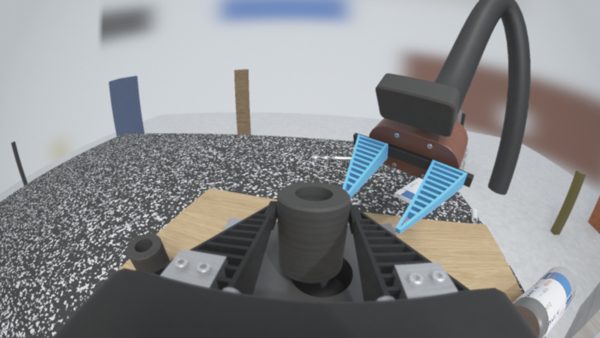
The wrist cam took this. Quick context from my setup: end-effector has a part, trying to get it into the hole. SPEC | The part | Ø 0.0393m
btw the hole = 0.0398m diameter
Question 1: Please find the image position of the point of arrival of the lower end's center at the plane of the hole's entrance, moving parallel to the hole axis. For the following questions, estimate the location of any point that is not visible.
(310, 267)
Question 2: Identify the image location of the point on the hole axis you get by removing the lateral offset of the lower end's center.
(322, 265)
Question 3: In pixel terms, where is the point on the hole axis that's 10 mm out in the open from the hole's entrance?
(322, 261)
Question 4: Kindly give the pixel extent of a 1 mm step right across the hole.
1.6
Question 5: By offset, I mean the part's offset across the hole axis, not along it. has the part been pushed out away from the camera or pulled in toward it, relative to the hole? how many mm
pushed out away from the camera, 3 mm
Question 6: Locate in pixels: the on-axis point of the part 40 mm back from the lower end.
(313, 203)
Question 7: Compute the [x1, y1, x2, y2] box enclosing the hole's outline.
[289, 250, 352, 297]
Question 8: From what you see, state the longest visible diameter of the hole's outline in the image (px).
63 px
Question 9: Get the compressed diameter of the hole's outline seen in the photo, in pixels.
47 px
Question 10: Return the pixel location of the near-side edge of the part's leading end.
(307, 282)
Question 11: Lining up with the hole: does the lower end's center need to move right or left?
right
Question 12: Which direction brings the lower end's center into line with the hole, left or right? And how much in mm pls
right, 7 mm
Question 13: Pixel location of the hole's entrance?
(321, 271)
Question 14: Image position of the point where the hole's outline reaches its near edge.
(319, 297)
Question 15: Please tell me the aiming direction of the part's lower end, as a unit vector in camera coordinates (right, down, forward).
[-0.02, 0.95, 0.30]
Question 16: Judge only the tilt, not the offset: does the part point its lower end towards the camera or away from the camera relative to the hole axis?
towards
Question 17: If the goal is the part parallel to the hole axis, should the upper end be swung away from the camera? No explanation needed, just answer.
no
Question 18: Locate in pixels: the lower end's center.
(310, 261)
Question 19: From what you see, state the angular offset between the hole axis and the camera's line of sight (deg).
41°
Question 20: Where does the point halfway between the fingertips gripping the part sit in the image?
(313, 208)
